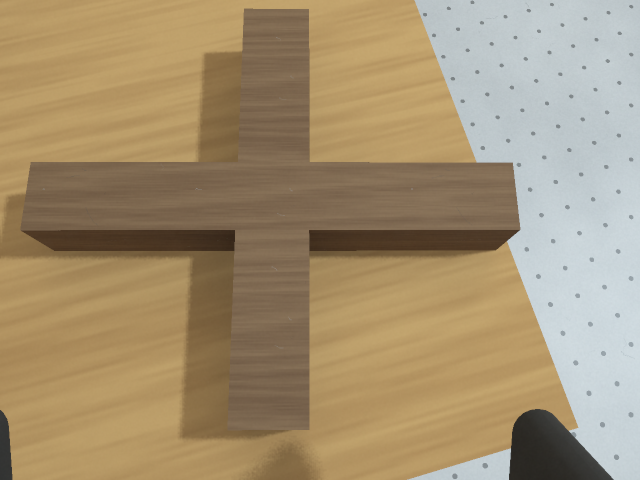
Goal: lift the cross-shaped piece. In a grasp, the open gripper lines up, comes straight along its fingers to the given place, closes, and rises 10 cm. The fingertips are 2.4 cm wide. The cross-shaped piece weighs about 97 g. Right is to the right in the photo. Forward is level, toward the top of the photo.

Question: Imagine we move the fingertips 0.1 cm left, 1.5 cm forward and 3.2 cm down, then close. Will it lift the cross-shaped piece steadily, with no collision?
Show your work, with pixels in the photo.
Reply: Open fingertips: (79, 386) and (461, 390)
Their height above the table: 3.6 cm
Way in: clear.
Between the pads: nothing. They close 0.7 cm short of it.
Answer: No.

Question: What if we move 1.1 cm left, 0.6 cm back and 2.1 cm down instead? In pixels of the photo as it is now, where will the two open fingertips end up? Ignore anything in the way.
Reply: (5, 472) and (435, 476)

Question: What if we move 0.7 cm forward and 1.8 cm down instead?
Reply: (55, 420) and (481, 424)

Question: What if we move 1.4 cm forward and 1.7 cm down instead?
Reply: (57, 389) and (479, 393)

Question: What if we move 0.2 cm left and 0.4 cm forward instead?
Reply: (8, 437) and (499, 442)
